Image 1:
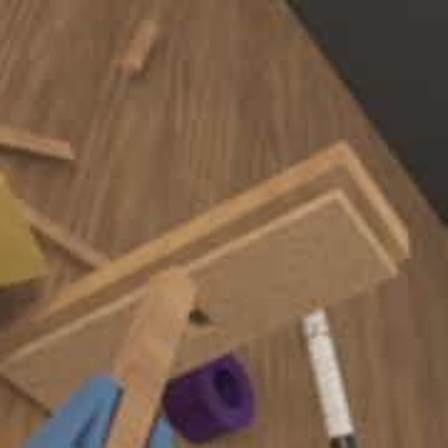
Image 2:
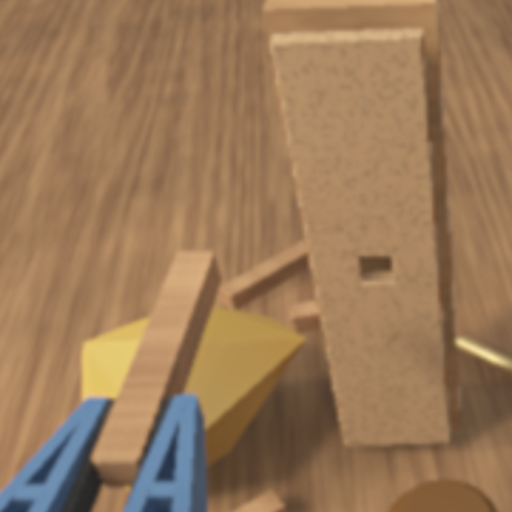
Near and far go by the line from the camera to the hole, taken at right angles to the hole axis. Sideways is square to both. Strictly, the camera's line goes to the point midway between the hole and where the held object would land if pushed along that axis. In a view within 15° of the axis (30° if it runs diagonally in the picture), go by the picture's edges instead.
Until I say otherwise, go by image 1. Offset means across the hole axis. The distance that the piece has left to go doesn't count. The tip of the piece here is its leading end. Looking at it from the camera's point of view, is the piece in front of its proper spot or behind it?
front
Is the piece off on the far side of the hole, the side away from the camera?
No
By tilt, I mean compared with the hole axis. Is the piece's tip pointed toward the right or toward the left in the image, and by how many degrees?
Toward the right, 1.7°
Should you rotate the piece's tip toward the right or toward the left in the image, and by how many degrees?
Toward the left, 1.7°
